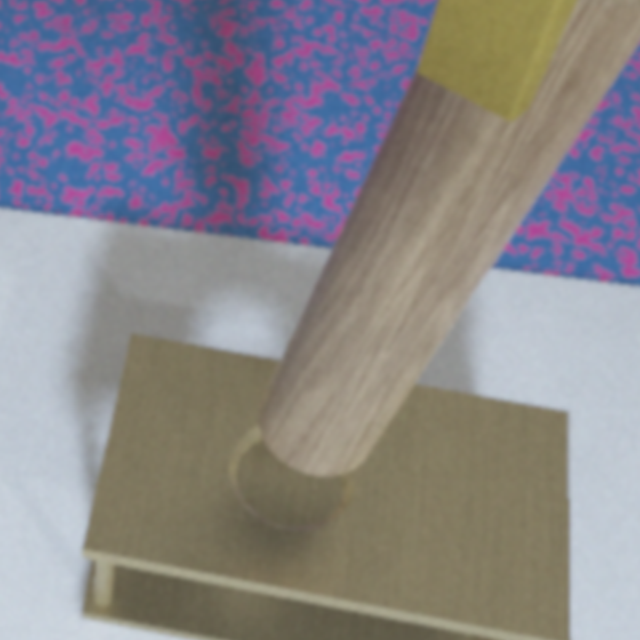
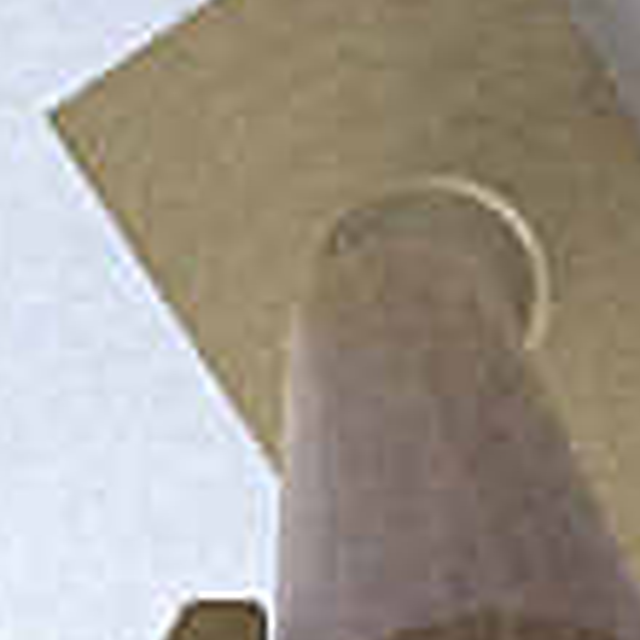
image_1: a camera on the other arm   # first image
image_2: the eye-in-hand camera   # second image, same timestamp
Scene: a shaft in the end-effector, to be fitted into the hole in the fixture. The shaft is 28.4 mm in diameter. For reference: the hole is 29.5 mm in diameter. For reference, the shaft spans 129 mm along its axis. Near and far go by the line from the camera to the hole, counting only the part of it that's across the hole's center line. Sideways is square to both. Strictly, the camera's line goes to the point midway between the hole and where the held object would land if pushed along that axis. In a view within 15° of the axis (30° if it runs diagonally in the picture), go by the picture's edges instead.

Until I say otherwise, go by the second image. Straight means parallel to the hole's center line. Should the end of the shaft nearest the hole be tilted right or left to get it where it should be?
right

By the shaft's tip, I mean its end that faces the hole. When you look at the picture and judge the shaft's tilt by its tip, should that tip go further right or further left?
The tip should go further right.

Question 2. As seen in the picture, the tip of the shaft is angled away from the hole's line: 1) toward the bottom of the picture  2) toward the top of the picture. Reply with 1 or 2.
2
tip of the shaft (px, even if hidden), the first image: (312, 430)
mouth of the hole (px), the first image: (292, 473)
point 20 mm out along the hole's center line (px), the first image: (306, 436)
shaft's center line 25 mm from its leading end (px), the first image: (346, 368)
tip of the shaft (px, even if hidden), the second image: (400, 343)
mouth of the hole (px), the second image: (430, 296)
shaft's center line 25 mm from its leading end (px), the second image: (410, 394)
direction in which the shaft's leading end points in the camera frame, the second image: [0.01, -0.36, 0.93]
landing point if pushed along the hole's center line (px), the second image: (416, 307)
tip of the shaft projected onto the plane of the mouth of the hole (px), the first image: (292, 481)

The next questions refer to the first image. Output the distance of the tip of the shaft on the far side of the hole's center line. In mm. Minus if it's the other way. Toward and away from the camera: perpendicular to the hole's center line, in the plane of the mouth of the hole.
-2.3

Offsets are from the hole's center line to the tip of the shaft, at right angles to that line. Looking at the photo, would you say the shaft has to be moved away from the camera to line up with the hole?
Yes
